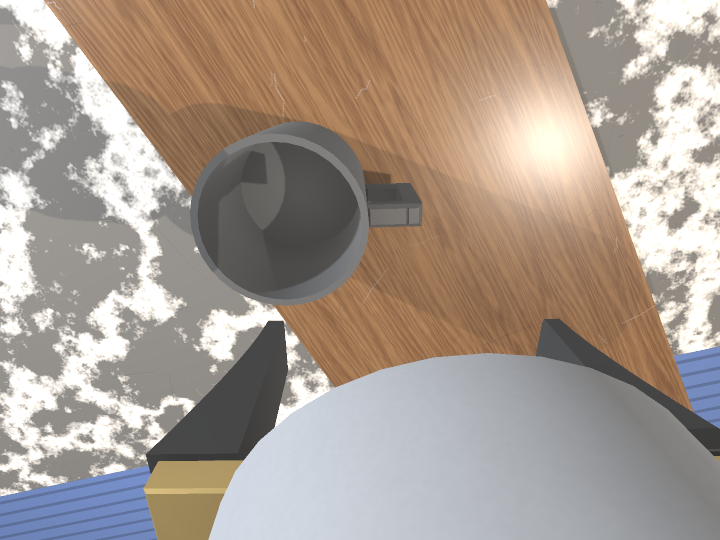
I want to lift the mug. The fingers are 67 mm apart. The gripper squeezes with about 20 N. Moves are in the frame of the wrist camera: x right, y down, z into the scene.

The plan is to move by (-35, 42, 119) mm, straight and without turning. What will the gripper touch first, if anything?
Nothing

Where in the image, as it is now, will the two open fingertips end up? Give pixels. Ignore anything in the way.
(260, 383) and (383, 382)
